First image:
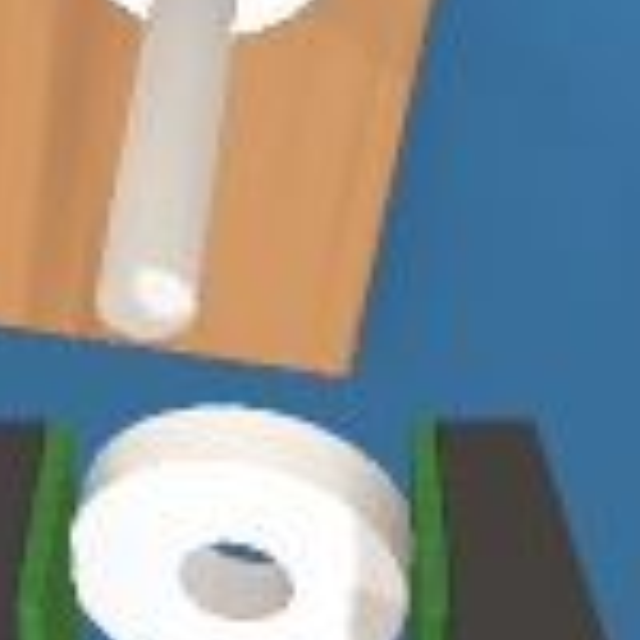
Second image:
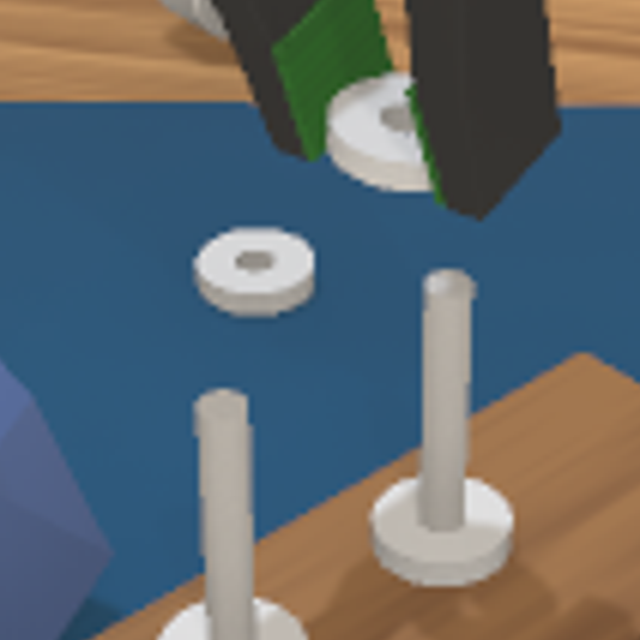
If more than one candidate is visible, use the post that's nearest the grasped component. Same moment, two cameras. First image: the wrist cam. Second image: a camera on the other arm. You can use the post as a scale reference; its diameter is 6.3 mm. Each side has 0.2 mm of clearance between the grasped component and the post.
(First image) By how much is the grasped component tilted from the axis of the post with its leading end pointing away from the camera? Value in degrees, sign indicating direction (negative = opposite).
0
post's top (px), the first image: (144, 303)
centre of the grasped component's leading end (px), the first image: (249, 523)
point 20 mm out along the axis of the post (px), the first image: (105, 543)
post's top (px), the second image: (448, 283)
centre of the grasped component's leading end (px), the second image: (403, 147)
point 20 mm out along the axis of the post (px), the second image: (452, 153)
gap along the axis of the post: 17.5 mm
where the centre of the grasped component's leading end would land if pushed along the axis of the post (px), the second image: (402, 260)
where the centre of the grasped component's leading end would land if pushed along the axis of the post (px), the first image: (272, 315)
